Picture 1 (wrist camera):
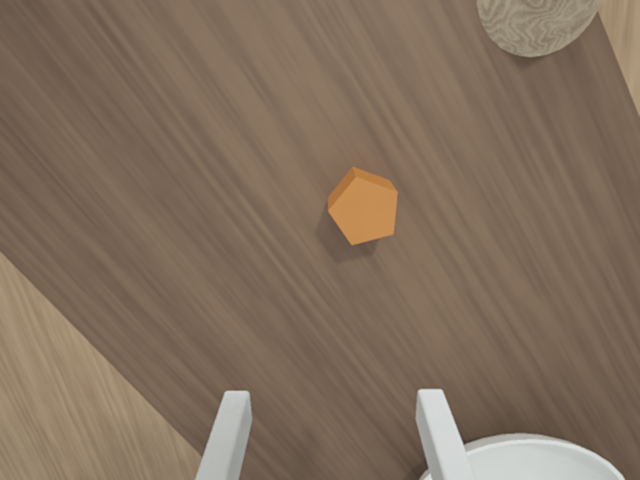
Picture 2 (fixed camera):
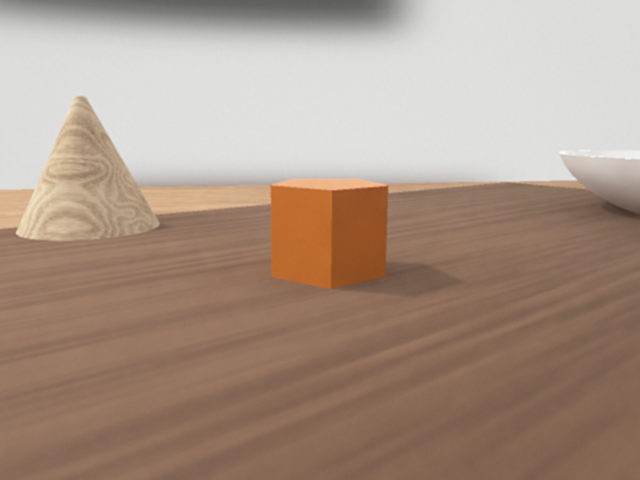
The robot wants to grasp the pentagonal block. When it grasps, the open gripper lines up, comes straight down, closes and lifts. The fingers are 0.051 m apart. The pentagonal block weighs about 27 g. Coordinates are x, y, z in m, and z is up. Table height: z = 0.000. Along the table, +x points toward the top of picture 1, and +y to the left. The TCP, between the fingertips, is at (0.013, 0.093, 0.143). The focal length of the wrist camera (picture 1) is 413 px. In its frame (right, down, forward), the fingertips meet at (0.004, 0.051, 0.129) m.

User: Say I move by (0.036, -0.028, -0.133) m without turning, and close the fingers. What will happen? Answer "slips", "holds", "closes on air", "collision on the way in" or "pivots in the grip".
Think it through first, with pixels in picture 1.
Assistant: Open fingertips: (335, 192) and (422, 190)
Their height above the table: 0.010 m
Way in: a finger hits the pentagonal block at (333, 204).
Answer: collision on the way in

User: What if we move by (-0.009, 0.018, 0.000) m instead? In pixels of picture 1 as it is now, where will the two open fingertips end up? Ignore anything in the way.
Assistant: (198, 425) and (357, 424)

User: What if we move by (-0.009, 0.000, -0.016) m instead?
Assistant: (260, 390) and (404, 389)
